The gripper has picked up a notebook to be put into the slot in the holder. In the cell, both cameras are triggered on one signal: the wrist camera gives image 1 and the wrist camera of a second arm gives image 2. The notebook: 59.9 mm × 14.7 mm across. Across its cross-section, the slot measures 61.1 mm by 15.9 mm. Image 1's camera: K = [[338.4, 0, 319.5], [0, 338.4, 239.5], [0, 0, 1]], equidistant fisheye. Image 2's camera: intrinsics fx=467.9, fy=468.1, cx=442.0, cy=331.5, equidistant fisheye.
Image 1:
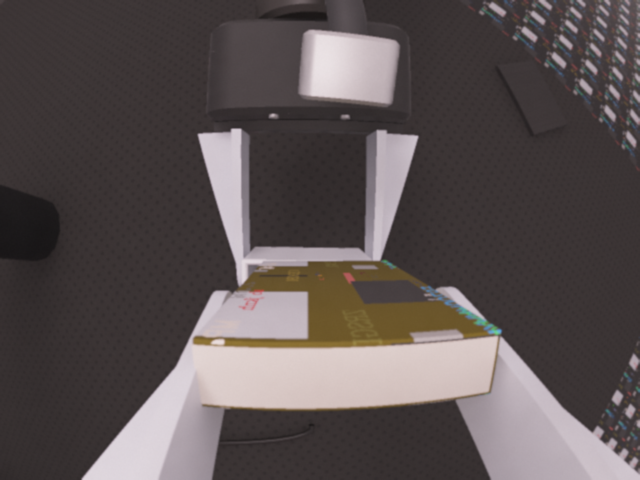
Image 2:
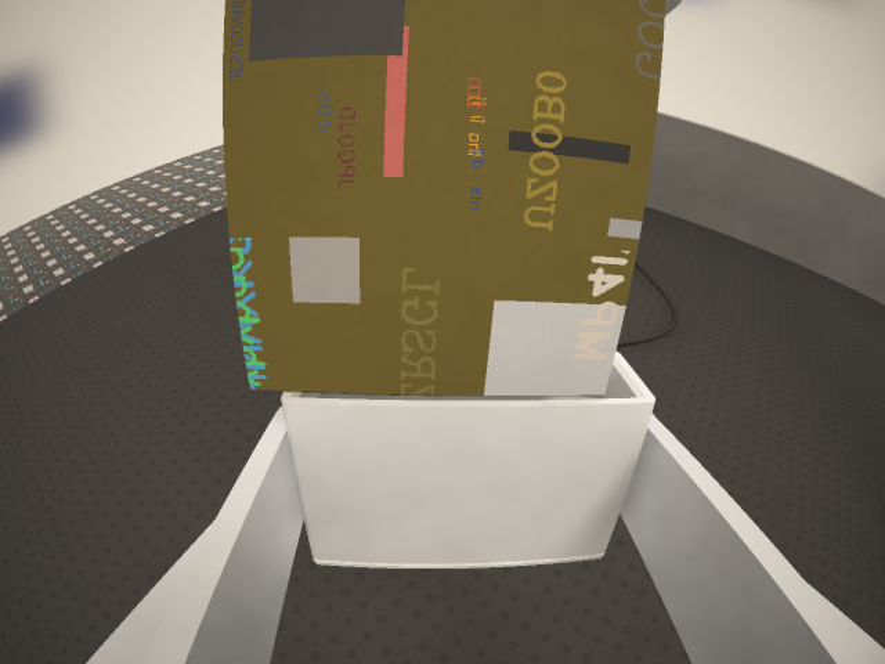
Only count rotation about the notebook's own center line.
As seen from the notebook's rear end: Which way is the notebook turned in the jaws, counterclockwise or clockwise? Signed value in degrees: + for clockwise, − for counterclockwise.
0
